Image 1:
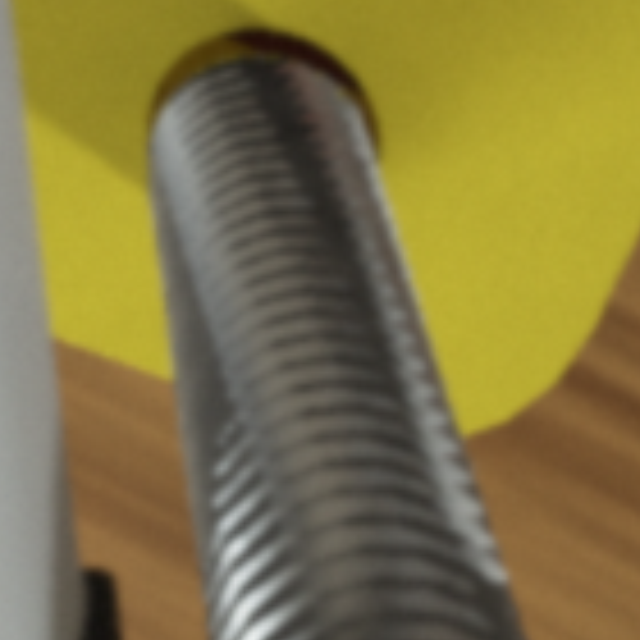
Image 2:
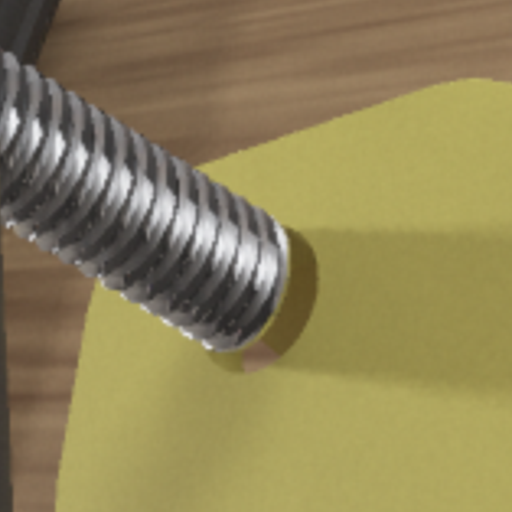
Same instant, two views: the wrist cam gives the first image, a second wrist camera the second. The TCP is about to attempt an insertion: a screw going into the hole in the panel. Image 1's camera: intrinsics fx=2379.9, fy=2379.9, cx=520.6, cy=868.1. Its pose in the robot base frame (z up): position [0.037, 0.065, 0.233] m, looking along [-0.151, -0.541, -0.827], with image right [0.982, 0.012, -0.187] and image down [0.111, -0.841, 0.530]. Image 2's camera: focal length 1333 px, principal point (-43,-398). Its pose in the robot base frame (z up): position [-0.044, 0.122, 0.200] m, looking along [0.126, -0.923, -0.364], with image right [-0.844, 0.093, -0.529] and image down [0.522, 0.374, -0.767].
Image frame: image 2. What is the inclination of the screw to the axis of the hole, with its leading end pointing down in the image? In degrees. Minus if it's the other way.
-8
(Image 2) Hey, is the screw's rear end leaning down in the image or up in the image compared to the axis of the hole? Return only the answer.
down
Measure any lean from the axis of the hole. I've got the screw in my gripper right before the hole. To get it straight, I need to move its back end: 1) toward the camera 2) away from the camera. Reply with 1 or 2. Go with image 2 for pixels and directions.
1
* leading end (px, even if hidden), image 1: (257,158)
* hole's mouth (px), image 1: (263,145)
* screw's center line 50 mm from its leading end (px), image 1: (333,499)
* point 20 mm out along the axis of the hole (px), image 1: (245,261)
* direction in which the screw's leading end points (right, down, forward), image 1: [-0.17, -0.61, 0.78]
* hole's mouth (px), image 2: (257,296)
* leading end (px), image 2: (245,283)
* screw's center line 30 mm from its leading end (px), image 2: (35,156)
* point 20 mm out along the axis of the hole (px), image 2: (138,197)
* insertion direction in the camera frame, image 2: [0.70, 0.67, 0.24]
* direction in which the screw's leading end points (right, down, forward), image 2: [0.80, 0.56, 0.21]
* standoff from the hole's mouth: 0.24 cm
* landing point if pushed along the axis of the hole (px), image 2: (259,295)
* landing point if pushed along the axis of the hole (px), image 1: (259,145)
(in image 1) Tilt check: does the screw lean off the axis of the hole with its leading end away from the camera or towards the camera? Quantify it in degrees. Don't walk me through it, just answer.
away, 2°
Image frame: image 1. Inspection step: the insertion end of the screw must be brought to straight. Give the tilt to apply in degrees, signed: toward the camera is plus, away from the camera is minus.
2°
